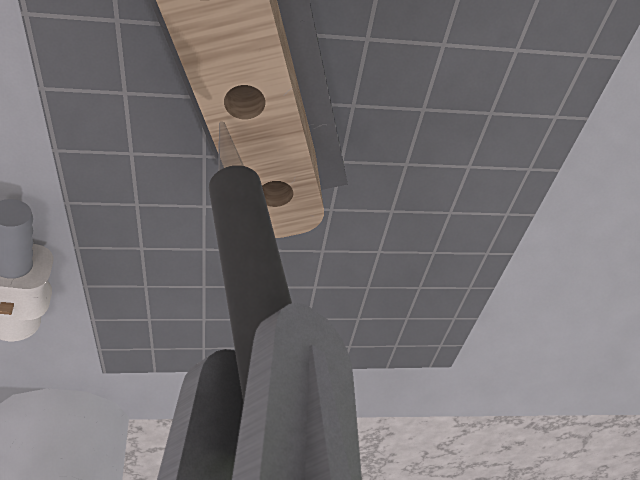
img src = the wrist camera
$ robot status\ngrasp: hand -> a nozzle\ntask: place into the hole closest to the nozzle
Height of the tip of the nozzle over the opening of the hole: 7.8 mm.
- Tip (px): [222, 123]
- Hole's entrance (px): [244, 102]
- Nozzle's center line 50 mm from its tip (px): [250, 261]
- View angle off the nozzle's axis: 34°
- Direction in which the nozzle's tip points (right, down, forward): [-0.23, -0.69, 0.69]
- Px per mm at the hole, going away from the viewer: 3.1
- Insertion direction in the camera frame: [-0.10, -0.74, 0.67]
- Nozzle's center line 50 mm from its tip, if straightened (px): [221, 273]
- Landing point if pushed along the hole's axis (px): [222, 106]
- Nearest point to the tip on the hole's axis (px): [245, 120]
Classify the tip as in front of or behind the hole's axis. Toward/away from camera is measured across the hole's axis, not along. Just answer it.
Behind
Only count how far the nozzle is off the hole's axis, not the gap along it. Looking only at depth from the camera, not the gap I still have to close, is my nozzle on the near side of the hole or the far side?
It's on the far side.
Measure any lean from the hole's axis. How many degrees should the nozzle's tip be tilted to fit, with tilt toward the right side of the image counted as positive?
7°
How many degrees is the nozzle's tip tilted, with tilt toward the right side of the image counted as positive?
-7°
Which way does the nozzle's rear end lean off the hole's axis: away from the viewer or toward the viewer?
Toward
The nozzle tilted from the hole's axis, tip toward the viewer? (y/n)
No
